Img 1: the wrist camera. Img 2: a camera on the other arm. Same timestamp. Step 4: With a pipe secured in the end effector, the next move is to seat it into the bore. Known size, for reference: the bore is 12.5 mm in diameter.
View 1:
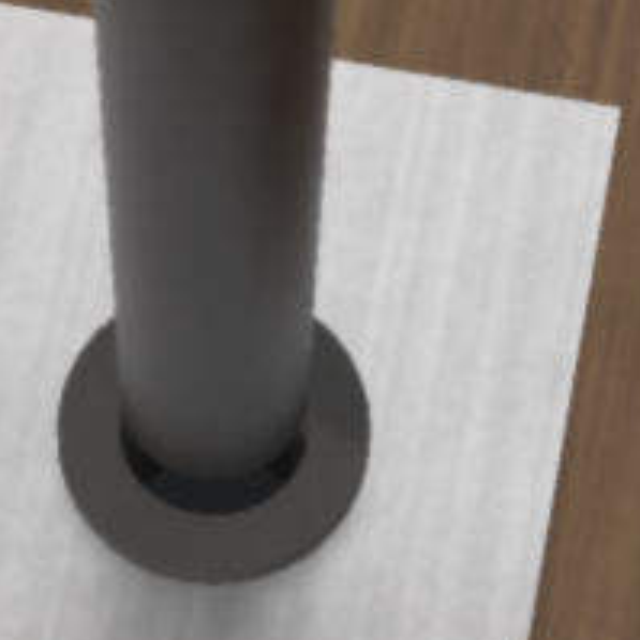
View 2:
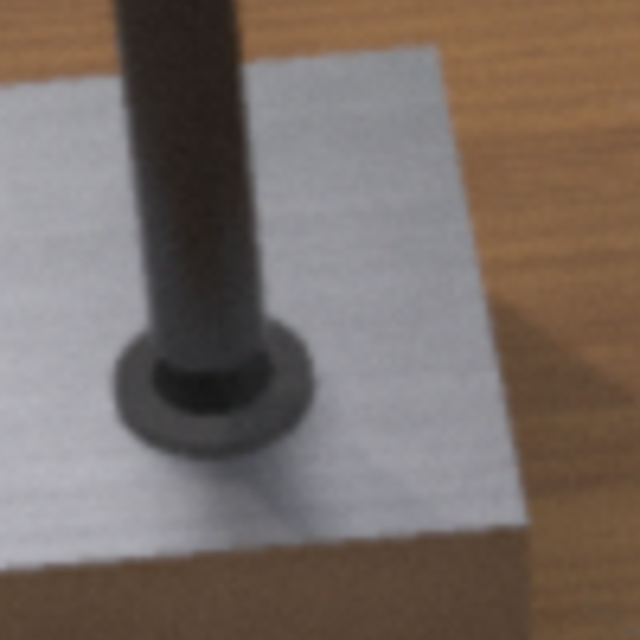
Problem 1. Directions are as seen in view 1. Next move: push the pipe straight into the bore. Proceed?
Yes. It's lined up and straight, so slide it straight in.
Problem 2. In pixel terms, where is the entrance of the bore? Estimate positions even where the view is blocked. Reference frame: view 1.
(213, 426)
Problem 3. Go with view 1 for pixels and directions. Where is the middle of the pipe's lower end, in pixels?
(214, 391)
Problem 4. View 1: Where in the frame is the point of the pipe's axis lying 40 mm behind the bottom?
(214, 92)
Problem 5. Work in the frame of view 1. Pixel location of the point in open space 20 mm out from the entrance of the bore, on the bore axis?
(212, 299)
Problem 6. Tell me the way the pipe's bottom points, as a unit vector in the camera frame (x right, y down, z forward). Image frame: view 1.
[0.00, 0.26, 0.97]
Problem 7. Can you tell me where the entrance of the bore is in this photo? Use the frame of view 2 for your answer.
(212, 374)
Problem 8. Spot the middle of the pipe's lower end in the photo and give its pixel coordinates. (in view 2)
(209, 332)
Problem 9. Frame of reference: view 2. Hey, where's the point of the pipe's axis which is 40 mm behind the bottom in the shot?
(175, 10)
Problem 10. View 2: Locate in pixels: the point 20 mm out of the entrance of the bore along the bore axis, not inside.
(196, 220)
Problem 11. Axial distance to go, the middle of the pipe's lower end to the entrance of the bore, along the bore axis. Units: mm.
5.6 mm
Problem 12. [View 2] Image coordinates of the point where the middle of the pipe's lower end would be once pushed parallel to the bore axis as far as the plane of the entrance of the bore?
(213, 374)
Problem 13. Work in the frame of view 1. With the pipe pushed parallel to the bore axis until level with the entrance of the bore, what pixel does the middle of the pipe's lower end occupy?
(214, 425)
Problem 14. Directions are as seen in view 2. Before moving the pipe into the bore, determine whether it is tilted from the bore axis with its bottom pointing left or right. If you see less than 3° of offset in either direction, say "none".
none
